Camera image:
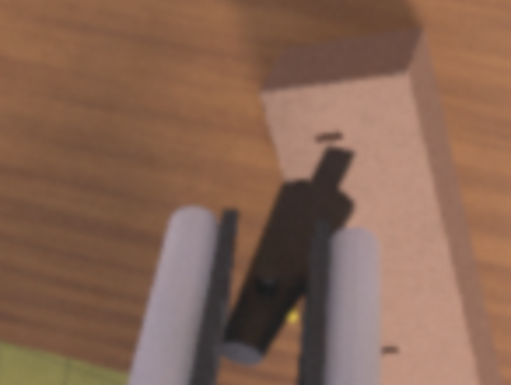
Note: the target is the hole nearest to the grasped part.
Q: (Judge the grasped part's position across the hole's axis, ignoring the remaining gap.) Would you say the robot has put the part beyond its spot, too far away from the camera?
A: No
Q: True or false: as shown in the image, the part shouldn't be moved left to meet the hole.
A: False
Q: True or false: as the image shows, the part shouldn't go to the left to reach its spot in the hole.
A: False
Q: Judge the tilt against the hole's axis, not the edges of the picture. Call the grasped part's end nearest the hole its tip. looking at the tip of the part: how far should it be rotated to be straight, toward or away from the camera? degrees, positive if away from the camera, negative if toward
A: +5°
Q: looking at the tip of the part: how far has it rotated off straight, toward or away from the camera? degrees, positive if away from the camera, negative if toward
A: -5°
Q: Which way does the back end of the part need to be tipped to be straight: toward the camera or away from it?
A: The back end needs to be tipped toward the camera.
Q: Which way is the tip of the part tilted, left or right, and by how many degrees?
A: Right, 2 degrees
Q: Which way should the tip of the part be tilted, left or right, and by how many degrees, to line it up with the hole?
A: Left, 2 degrees
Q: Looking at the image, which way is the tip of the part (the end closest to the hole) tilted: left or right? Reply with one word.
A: right
